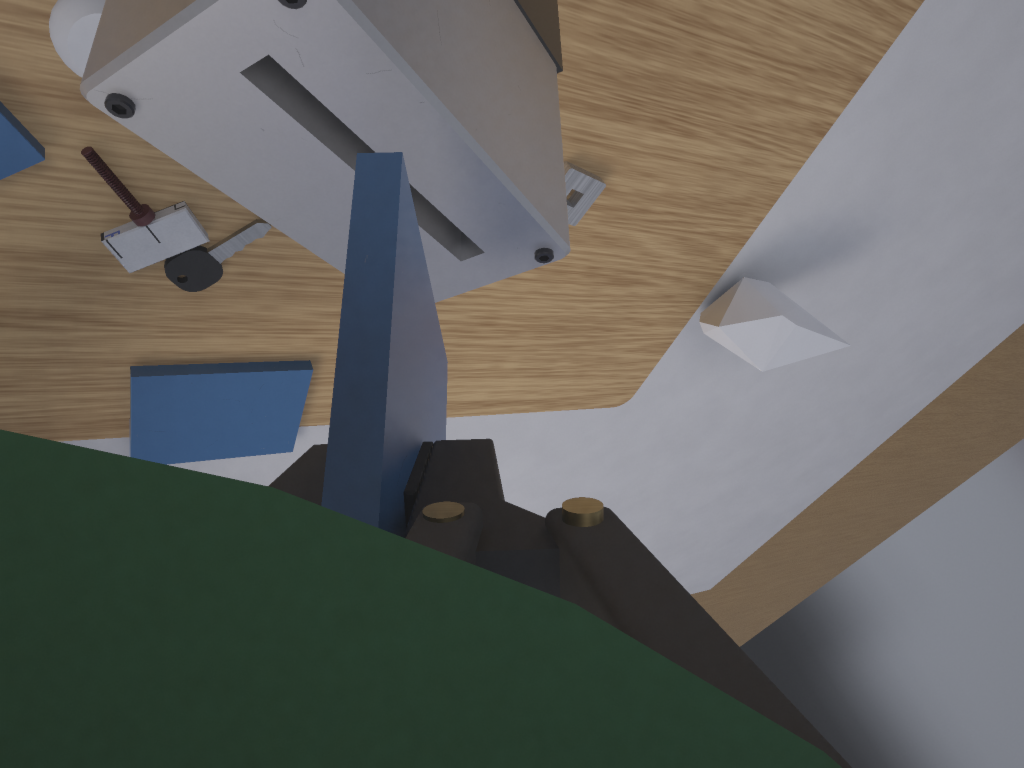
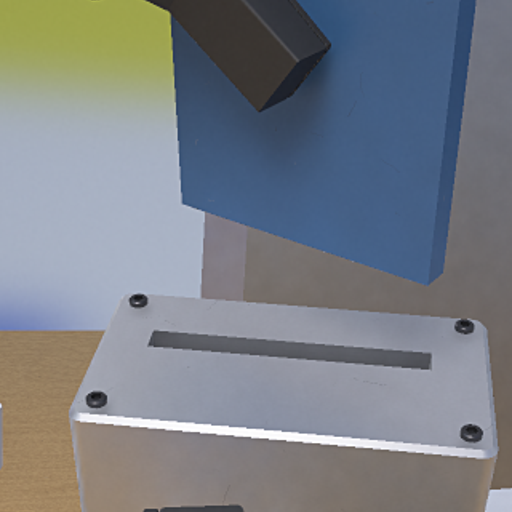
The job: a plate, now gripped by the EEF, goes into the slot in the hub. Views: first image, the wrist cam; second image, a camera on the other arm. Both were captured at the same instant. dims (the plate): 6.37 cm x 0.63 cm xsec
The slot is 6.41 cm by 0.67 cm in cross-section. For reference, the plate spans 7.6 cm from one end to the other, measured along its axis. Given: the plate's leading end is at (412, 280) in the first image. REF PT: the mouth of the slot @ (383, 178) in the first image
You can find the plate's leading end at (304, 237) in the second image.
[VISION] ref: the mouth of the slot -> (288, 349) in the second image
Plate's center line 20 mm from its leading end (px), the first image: (407, 381)
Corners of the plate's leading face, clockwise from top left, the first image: (357, 152), (402, 150), (447, 361), (419, 362)
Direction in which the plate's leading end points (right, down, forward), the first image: [-0.02, -0.90, 0.43]
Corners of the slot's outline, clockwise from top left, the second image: (153, 330), (431, 353), (431, 370), (147, 346)
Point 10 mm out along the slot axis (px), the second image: (290, 312)
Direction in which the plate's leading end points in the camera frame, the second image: [0.02, 0.78, 0.62]
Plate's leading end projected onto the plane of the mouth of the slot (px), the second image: (299, 334)
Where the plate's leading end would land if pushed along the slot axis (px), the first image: (416, 171)
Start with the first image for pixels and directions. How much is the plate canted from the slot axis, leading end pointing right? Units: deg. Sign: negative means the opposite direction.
1
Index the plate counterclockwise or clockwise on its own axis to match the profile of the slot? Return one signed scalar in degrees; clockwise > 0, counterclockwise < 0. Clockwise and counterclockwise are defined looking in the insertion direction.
-29
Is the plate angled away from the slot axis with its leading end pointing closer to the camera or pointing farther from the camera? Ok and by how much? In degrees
1° farther
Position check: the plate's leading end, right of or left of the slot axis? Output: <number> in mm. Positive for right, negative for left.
6.2
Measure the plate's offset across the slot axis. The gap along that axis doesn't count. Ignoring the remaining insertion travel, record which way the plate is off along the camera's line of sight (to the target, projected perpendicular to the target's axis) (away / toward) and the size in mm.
Toward, 3.0 mm
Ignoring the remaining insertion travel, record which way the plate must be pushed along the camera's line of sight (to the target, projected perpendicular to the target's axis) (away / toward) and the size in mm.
Away, 3.0 mm
